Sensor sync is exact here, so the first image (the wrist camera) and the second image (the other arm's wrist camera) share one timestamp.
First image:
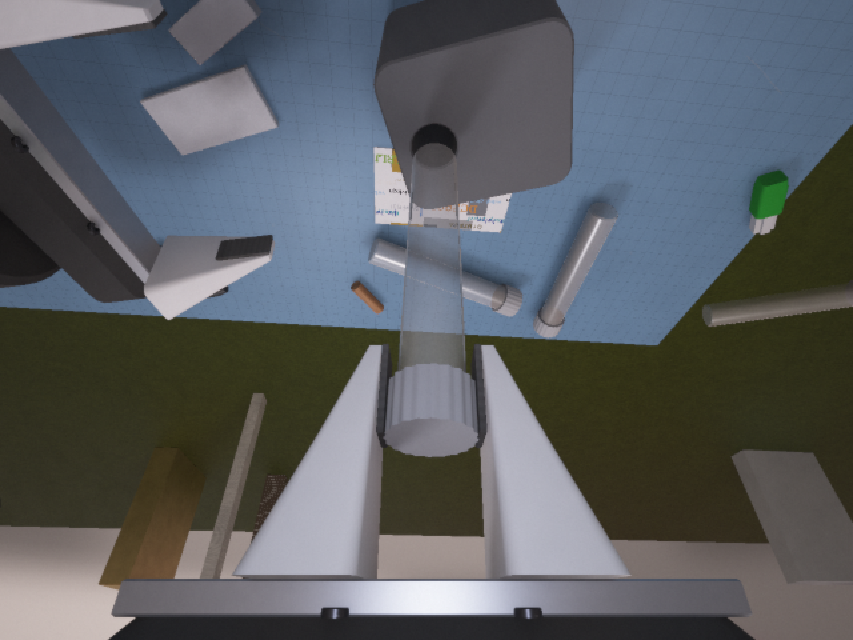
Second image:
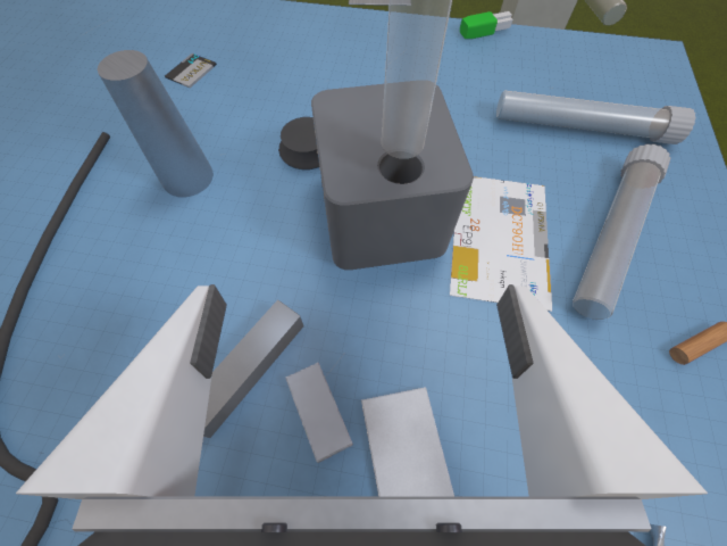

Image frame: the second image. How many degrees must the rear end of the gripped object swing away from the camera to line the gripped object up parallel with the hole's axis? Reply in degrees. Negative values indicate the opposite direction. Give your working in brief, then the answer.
Tip at x=402, y=144
50 mm back along its center line: x=417, y=21
If it were straight, that would be at x=417, y=20
The difference has a component of 1.1 px nearer to the camera
At about 1.89 px/mm, that's 1.1 / 1.89 = 0.6 mm
Its rear end leans asin(0.6 / 50) = 1° that way, so its tip points further from the camera
Final answer: 1
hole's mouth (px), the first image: x=434, y=147
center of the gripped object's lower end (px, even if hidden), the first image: x=434, y=162
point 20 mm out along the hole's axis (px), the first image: x=434, y=174
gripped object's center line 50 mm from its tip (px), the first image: x=433, y=245
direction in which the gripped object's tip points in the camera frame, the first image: [0.01, -0.79, 0.62]
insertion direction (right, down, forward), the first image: [0.00, -0.79, 0.62]
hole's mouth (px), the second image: x=401, y=165
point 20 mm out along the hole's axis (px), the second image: x=405, y=130
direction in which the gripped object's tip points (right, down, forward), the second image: [0.00, 0.46, 0.89]
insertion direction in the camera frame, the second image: [0.00, 0.47, 0.88]
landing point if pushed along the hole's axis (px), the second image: x=399, y=165
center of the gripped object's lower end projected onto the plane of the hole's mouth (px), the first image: x=434, y=146
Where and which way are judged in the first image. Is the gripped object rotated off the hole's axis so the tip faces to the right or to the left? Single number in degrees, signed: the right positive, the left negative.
1
